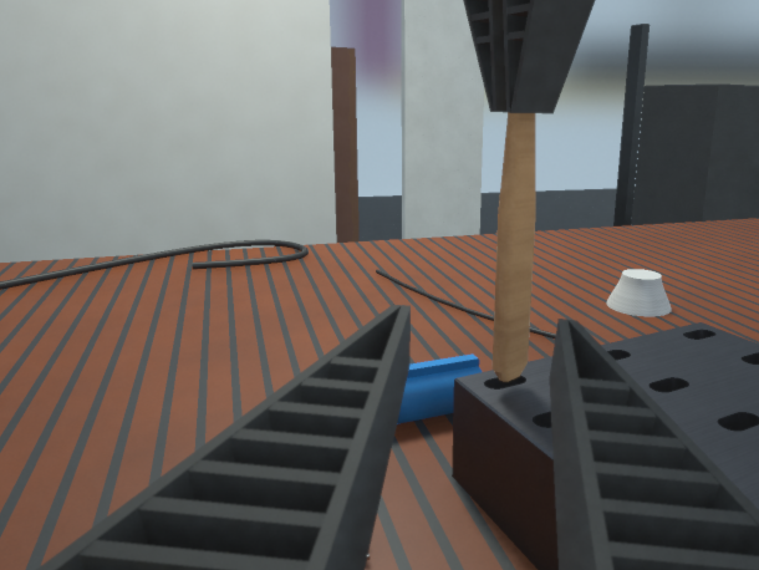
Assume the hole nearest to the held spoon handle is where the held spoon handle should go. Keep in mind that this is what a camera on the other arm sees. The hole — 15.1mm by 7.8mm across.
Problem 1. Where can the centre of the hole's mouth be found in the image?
(505, 381)

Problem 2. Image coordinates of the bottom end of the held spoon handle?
(509, 376)

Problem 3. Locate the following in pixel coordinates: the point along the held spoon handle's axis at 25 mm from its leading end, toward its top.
(513, 301)

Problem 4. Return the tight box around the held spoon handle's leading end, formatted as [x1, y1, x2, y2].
[498, 372, 520, 381]

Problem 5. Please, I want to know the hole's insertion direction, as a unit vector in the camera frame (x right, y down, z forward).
[-0.03, 0.97, 0.25]

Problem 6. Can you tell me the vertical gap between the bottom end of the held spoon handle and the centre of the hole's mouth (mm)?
4 mm

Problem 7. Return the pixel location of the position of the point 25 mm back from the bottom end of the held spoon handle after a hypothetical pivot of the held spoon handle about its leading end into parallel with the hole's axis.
(513, 301)

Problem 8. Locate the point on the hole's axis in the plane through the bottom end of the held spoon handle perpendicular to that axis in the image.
(505, 369)

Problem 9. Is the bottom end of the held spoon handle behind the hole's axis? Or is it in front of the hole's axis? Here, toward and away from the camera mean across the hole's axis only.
in front

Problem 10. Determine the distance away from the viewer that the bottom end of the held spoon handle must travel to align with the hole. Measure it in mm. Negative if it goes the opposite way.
5

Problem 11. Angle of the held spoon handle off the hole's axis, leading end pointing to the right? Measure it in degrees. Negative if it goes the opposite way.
0

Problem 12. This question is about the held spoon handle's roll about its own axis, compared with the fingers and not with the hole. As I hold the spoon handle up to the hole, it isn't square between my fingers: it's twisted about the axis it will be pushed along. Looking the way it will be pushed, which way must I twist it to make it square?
Clockwise

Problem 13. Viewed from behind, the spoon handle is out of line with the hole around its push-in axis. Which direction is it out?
Counterclockwise

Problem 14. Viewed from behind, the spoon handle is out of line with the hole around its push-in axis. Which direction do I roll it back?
Clockwise
